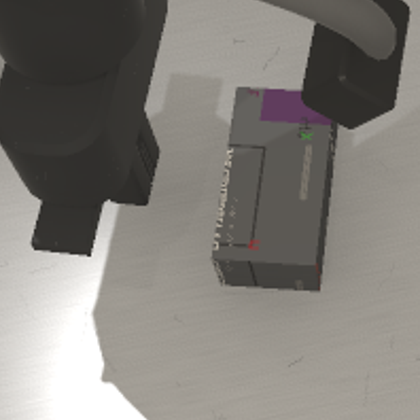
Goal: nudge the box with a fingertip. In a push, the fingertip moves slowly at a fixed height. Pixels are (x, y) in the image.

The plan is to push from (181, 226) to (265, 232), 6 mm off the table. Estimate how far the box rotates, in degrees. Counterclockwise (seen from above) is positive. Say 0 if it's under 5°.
19
